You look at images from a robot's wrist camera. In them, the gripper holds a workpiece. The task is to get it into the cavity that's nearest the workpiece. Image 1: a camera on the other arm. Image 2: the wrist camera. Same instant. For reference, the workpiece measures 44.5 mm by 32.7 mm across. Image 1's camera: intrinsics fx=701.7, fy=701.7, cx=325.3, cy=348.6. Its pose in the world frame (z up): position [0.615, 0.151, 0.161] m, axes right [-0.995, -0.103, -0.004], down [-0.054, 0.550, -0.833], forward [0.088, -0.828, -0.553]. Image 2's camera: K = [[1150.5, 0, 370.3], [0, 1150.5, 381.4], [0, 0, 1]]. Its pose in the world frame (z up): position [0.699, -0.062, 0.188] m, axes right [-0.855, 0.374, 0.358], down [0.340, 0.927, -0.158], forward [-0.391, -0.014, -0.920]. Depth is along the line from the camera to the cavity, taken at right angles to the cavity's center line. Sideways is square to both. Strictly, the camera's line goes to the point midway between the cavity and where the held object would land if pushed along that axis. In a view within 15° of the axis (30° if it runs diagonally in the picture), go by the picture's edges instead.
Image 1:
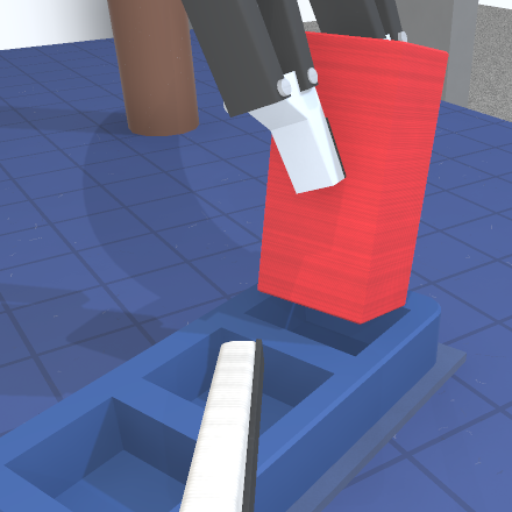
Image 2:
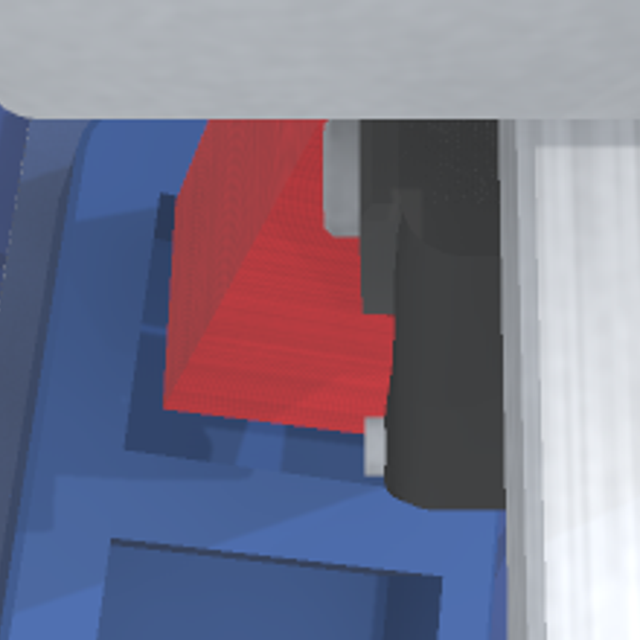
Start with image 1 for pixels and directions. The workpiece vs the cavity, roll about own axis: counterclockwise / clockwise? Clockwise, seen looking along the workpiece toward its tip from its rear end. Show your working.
Across its tip, its midline runs from [284, 284] to [382, 314]
Matched to the cavity, that would run from [285, 283] to [381, 315]
So it's rolled about 2° counterclockwise
Answer: counterclockwise
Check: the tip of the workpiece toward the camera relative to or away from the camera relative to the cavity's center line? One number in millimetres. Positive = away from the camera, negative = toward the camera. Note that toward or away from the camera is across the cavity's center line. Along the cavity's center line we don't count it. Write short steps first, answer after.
Image 1: tip at [331, 298], cavity at [327, 311]
Image 2: tip at [320, 326], cavity at [308, 348]
Let g be the gap along the axis, d the offset away from image 1's camera, and s the offset to the right in image 1
s ≈ 1.5 mm
In image 1 it looks 4.7 mm out along the axis: 0.86 g + 0.51 d = 4.7
In image 2 it looks -1.8 mm across the axis (down is positive): -1.0 d + 0.07 s = -1.8
Solving: g = 4.3 mm, d = 1.9 mm
Answer: 1.9
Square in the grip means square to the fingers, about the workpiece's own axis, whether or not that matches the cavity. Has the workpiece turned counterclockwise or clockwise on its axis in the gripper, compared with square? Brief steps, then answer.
Across its tip, its midline runs from [284, 284] to [382, 314]
Square in the fingers, that would run from [282, 284] to [384, 313]
So it's rolled about 5° clockwise
Answer: clockwise
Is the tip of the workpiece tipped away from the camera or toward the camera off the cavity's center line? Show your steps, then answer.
If it were straight, the workpiece would be seen about 61° from end-on
It's seen about 73° from end-on
Its rear end leans 73 - 61 = 12° away from the camera, so its tip points toward the camera
Answer: toward
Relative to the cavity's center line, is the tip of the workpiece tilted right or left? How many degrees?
left, 7°
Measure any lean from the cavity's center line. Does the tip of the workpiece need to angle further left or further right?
Further right
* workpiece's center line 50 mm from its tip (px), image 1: [350, 161]
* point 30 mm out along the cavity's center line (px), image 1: [327, 237]
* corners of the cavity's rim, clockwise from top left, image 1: [243, 313], [304, 274], [411, 310], [355, 356]
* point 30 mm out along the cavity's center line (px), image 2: [382, 303]
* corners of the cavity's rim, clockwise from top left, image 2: [159, 192], [469, 259], [449, 496], [123, 449]
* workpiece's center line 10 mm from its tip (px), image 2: [343, 295]
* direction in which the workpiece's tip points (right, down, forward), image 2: [-0.36, 0.39, 0.85]
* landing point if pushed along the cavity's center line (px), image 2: [311, 332]
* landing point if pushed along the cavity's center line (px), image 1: [331, 308]
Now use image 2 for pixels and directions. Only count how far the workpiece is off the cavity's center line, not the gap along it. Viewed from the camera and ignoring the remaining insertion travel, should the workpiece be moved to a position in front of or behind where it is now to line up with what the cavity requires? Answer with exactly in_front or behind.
in_front
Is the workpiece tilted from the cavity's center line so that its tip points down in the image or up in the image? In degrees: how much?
down, 11°
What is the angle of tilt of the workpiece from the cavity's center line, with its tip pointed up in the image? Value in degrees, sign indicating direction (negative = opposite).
-11
